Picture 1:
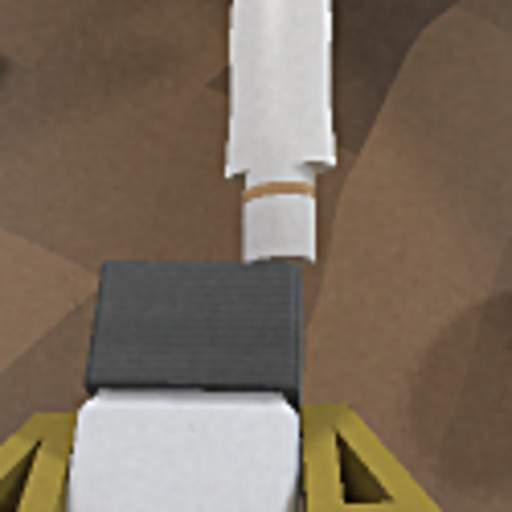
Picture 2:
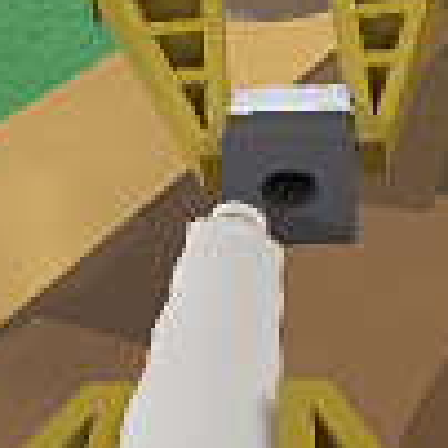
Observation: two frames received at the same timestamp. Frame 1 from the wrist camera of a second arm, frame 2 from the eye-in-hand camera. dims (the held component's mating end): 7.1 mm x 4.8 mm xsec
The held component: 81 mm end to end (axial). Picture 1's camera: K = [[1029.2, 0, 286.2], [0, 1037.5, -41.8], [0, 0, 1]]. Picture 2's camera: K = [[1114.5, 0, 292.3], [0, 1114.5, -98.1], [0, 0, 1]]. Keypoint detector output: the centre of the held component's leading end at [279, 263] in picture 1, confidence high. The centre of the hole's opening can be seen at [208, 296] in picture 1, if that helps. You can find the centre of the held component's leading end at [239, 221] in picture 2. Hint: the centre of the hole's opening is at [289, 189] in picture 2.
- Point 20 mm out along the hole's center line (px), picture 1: [224, 103]
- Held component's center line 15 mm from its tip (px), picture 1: [279, 115]
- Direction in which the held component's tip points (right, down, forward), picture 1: [0.00, 0.84, -0.54]
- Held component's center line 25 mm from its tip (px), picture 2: [228, 287]
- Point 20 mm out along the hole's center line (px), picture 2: [284, 254]
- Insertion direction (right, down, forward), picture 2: [0.02, -0.10, 0.99]
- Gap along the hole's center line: 4 mm
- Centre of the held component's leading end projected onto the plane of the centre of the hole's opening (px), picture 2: [242, 209]
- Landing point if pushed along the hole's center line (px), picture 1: [277, 307]
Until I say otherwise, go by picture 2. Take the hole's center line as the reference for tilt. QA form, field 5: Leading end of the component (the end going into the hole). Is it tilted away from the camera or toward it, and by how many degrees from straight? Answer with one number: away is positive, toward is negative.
7°
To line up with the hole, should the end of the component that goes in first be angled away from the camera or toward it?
toward
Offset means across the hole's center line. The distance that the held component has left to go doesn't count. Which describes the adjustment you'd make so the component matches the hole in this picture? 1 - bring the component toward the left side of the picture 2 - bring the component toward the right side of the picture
2
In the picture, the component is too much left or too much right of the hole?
Too much left
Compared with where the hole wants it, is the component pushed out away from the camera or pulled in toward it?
Pushed out
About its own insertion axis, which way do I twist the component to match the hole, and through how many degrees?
Counterclockwise, through 20 degrees.
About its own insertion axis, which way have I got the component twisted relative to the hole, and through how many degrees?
Clockwise, through 20 degrees.
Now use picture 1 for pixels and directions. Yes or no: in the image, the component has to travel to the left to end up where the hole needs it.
Yes
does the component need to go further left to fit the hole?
yes
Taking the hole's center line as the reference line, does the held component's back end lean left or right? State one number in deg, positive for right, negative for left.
-2
